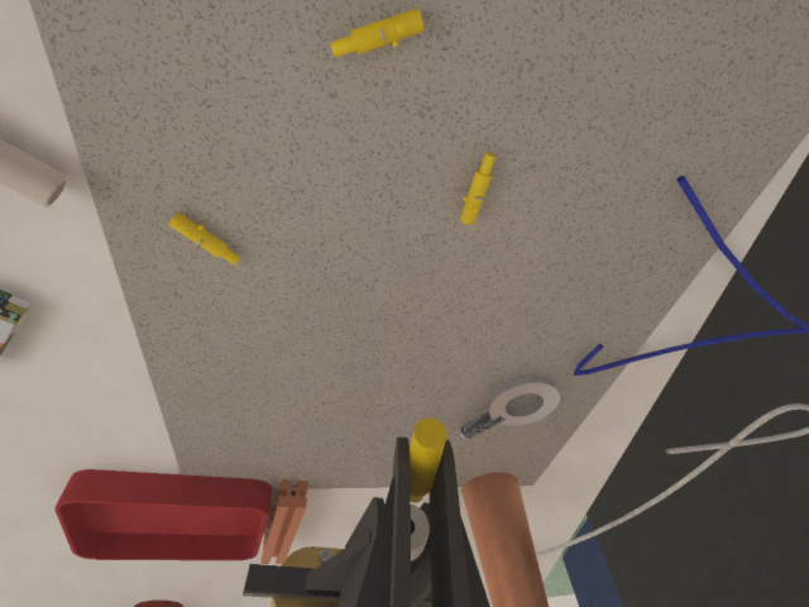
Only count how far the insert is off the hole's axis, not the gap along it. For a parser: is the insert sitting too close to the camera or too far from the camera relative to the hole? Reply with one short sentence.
It is too far from the camera.
